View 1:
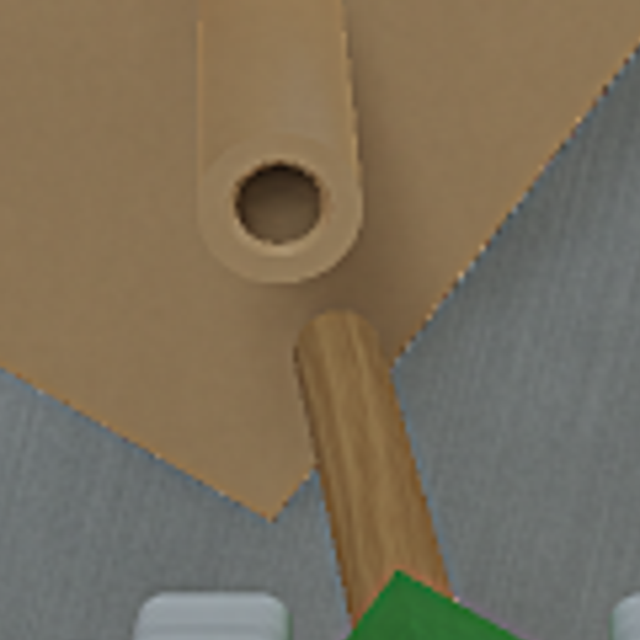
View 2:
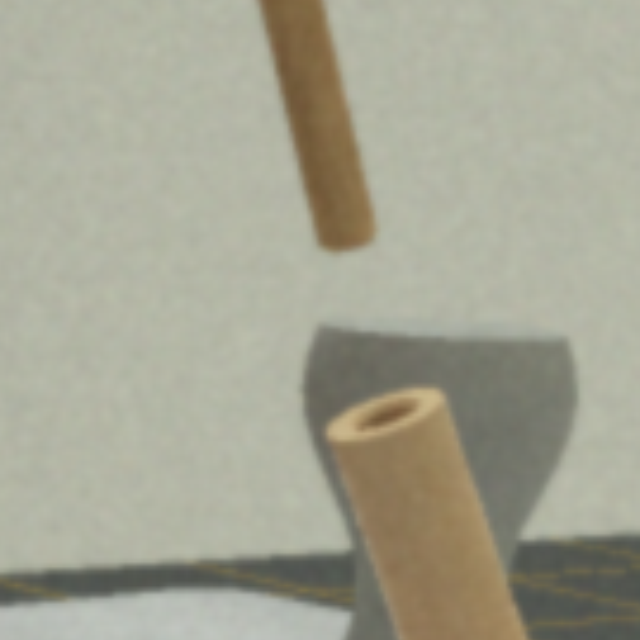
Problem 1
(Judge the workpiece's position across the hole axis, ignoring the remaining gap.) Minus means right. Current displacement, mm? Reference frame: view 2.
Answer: -2 mm
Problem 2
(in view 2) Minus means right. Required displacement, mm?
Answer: 2 mm
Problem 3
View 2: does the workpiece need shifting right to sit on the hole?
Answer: no
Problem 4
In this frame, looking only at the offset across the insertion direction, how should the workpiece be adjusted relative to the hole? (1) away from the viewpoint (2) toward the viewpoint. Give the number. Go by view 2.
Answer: 1
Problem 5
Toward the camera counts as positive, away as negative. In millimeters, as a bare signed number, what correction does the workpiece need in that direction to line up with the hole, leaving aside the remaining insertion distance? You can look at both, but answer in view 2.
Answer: -4
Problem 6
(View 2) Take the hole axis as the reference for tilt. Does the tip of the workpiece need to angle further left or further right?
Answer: Further right
